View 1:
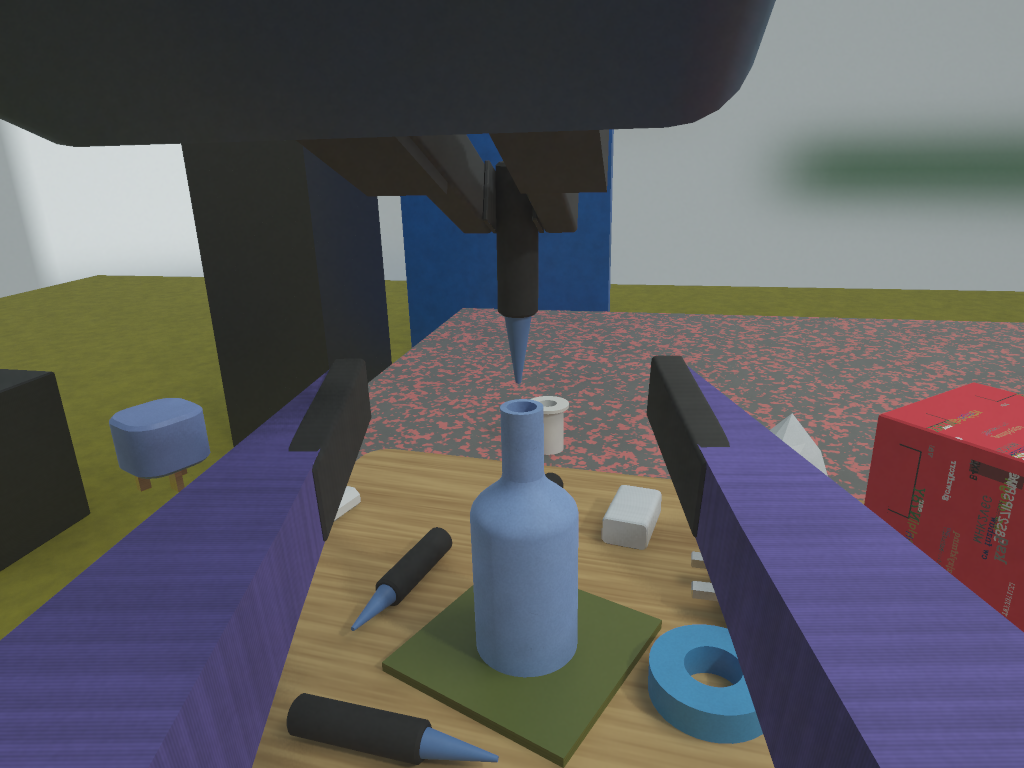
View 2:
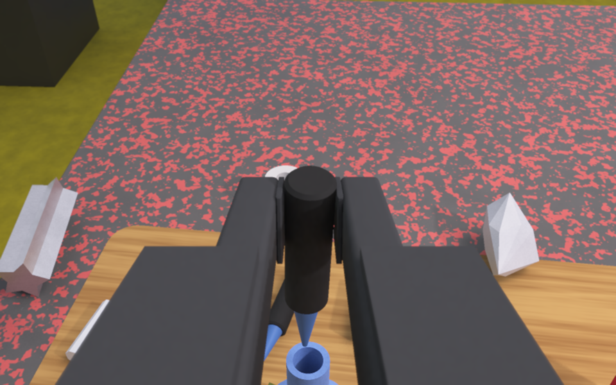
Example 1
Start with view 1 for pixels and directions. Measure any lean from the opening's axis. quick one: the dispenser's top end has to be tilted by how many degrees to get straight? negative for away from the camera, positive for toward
-2°
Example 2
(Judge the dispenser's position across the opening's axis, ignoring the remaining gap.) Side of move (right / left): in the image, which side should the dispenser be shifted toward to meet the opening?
Right
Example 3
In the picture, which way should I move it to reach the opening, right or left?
right
